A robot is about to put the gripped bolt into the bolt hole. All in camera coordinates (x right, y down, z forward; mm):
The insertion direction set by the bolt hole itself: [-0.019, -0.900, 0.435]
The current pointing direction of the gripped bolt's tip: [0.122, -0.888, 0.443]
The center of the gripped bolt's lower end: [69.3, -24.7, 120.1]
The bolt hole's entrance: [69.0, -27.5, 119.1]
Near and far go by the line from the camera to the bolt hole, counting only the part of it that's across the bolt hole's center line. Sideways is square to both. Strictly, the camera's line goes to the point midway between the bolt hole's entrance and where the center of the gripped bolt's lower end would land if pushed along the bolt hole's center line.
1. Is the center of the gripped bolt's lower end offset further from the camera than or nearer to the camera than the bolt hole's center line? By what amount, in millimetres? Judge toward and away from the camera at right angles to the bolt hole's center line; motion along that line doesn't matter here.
further, 2 mm
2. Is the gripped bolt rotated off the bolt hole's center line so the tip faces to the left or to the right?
right
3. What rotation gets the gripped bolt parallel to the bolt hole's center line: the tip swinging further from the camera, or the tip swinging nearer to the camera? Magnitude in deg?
nearer, 5°
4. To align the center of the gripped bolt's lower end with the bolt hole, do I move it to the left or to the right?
right
